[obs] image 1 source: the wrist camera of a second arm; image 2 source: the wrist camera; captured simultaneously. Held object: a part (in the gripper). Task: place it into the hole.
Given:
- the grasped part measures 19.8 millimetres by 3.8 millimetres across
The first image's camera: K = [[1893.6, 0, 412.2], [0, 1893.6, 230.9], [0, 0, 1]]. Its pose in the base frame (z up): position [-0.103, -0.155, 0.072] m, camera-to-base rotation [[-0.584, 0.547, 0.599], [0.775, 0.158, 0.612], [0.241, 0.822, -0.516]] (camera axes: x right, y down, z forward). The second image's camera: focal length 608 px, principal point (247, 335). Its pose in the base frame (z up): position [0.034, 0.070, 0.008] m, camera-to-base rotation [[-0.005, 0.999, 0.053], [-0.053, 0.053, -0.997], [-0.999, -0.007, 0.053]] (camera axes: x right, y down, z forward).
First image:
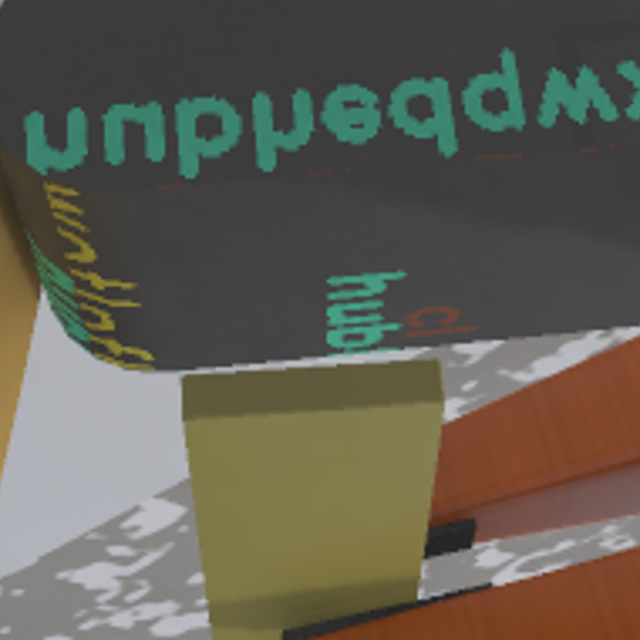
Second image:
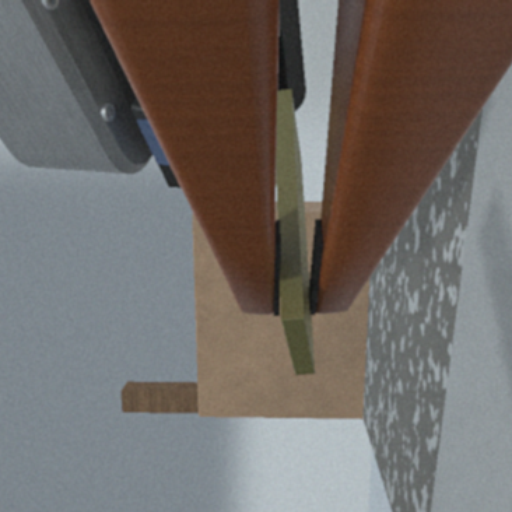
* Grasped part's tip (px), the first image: (312, 387)
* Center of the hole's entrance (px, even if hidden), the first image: (272, 251)
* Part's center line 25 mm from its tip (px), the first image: (312, 515)
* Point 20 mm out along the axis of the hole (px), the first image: (279, 367)
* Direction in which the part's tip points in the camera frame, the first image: [0.05, -0.51, -0.86]
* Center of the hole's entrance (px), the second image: (276, 71)
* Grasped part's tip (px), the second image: (288, 126)
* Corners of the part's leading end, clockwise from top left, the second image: (273, 91), (291, 88), (301, 158), (285, 160)
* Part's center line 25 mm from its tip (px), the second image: (292, 208)
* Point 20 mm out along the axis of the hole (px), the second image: (285, 121)
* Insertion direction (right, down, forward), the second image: [-0.08, -0.83, 0.55]
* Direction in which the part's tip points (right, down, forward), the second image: [0.00, -0.85, 0.53]
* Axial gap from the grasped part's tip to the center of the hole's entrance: 0.0252 m
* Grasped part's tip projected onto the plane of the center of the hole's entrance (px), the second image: (276, 62)
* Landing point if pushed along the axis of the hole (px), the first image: (310, 246)
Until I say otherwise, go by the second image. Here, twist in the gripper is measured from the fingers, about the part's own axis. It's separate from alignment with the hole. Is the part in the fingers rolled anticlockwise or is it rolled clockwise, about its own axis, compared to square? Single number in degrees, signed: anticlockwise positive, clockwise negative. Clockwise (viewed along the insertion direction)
9
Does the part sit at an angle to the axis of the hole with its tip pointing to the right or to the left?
Right
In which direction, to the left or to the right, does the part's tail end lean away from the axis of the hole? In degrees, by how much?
5 deg left
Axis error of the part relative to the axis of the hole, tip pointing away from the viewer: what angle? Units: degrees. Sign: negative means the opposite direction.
-1
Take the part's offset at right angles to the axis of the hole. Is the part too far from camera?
No
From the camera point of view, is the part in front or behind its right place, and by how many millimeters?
In front, 2.4 mm
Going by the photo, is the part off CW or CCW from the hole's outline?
It's off 2° CCW.
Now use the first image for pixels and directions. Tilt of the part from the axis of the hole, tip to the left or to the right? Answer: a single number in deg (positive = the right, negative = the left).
1
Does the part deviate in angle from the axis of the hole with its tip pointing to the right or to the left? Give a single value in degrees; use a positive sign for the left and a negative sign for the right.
-1
